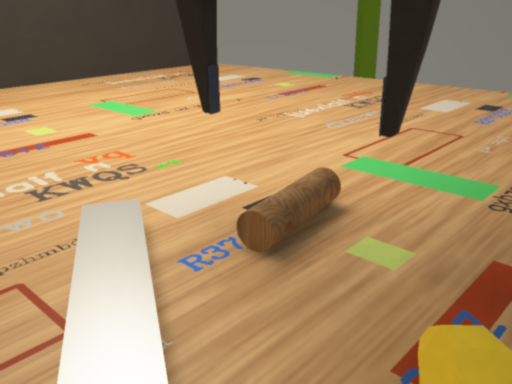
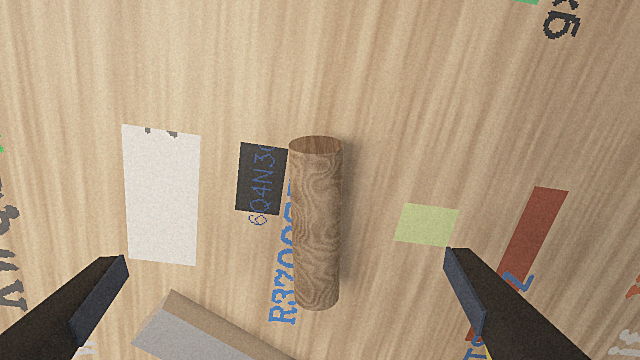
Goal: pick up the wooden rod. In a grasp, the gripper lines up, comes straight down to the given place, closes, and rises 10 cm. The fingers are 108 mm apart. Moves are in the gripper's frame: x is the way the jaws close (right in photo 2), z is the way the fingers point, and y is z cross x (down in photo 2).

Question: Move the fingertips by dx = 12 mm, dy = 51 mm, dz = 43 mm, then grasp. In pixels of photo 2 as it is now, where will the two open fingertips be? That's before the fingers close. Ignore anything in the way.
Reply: (213, 292) and (428, 286)

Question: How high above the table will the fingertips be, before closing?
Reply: 13 mm

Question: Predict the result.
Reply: It's held firmly, and lifts cleanly.

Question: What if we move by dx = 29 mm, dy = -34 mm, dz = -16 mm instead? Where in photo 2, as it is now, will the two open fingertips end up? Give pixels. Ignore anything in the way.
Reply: (180, 194) and (585, 186)
